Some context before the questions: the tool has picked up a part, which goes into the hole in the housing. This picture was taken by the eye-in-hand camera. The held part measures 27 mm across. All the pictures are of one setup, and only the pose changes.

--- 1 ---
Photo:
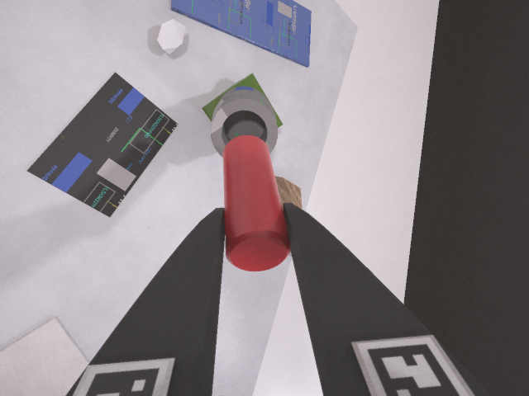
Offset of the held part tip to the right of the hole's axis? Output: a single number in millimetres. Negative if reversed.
0.6

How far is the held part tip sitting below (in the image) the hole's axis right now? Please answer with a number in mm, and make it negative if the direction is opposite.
7.2

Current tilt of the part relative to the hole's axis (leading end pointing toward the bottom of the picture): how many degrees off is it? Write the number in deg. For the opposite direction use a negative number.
-18

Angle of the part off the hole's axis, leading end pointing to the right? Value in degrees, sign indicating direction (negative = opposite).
-3
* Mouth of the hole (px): (244,133)

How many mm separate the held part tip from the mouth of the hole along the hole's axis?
Unclear when looking along the axis: about 2 to 22 mm. A look from the side would help.

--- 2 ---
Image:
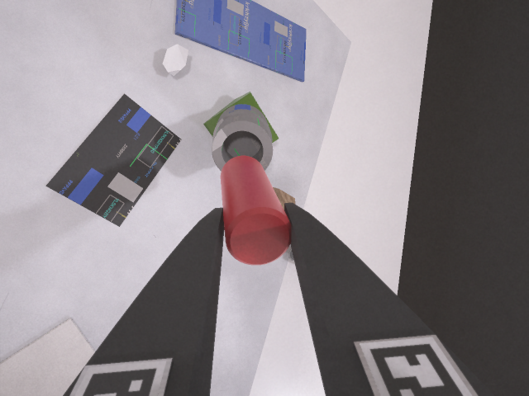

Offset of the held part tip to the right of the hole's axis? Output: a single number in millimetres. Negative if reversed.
0.1

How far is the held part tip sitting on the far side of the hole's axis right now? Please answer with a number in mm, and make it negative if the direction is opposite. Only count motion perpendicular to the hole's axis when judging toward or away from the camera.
6.4

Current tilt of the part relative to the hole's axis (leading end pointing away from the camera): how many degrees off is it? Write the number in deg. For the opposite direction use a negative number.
1

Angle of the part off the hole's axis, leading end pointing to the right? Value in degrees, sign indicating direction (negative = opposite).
-6
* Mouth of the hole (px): (242,151)
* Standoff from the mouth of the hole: 30.4 mm

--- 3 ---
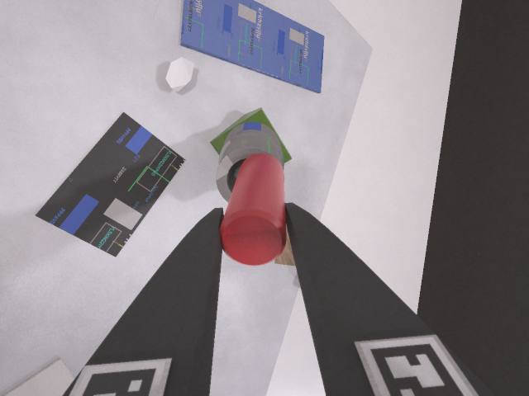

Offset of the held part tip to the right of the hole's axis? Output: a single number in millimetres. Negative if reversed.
6.9

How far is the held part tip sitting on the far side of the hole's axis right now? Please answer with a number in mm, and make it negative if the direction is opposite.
-5.1

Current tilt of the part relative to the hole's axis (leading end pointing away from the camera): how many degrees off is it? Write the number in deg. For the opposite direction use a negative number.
-1

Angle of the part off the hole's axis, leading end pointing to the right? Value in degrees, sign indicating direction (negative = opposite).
4
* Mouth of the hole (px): (250,180)
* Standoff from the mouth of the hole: 0.9 mm

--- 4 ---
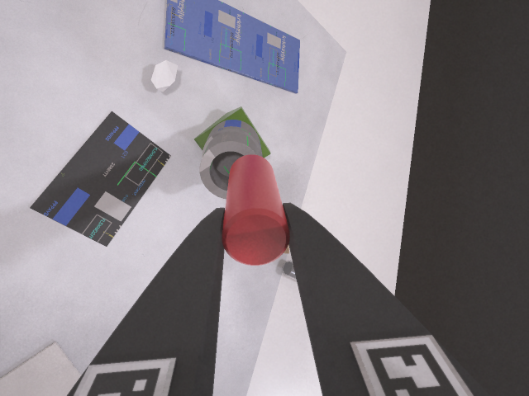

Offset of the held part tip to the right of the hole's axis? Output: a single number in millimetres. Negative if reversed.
13.3

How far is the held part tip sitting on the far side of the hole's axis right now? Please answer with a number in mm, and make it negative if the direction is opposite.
-6.4

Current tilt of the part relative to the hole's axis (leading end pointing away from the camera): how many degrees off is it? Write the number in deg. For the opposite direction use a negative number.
0

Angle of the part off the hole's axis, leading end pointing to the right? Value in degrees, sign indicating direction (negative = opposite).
0
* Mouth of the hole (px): (231,171)
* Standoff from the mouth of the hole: 21.1 mm
